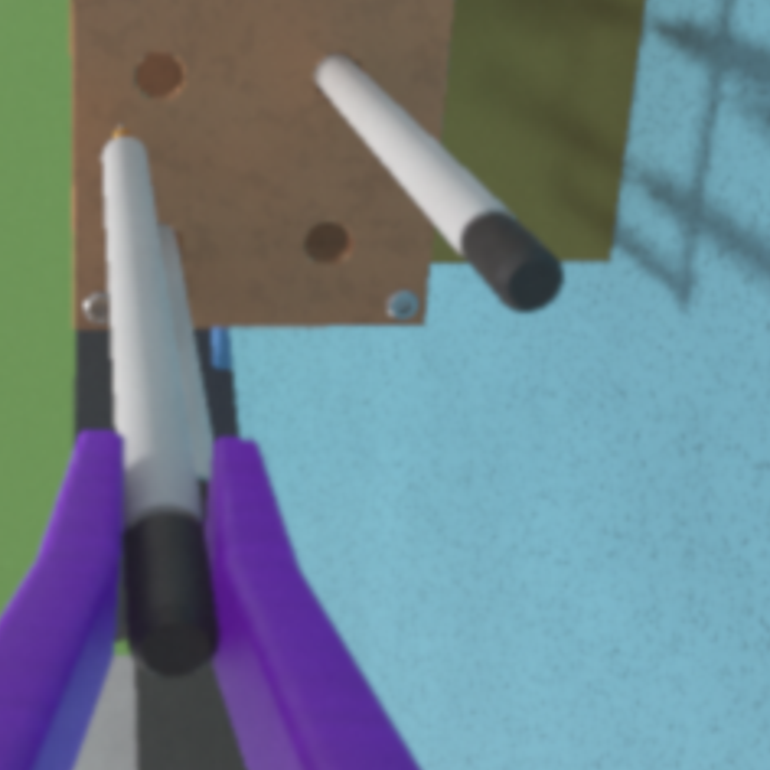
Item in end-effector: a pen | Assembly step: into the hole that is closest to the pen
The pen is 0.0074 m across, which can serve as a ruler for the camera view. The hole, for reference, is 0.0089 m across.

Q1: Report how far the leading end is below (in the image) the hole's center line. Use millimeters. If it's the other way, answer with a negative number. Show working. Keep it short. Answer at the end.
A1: Leading end at (121, 125), hole at (159, 76)
Gap along the axis ≈ 0.2 mm
Pushed straight in, it lands at (121, 125)
Its miss has a component of 47.7 px toward the bottom of the picture
Scale that way ≈ 5.17 px/mm
Offset = 47.7 / 5.17 = 9.2 mm
Final answer: 9.2
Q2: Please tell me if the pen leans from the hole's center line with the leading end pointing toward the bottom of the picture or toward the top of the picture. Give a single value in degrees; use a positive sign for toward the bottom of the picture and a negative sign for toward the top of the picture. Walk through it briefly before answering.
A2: Leading end at (121, 125)
50 mm back along its center line: (132, 235)
If it were straight, that would be at (127, 217)
The difference has a component of 18.1 px toward the bottom of the picture
At about 6.48 px/mm, that's 18.1 / 6.48 = 2.8 mm
Its tail end leans asin(2.8 / 50) = 3° that way, so its leading end points toward the top of the picture
Final answer: -3
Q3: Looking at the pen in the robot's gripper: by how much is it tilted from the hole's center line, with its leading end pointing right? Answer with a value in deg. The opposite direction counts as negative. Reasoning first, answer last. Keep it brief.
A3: Leading end at (121, 125)
50 mm back along its center line: (132, 235)
If it were straight, that would be at (127, 217)
The difference has a component of 4.7 px right
At about 6.91 px/mm, that's 4.7 / 6.91 = 0.7 mm
Its tail end leans asin(0.7 / 50) = 1° that way, so its leading end points left
Final answer: -1
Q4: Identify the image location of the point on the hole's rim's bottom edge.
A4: (159, 99)
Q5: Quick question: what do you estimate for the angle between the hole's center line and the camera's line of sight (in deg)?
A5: 13 deg
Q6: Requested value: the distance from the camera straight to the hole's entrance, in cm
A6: 20.4 cm
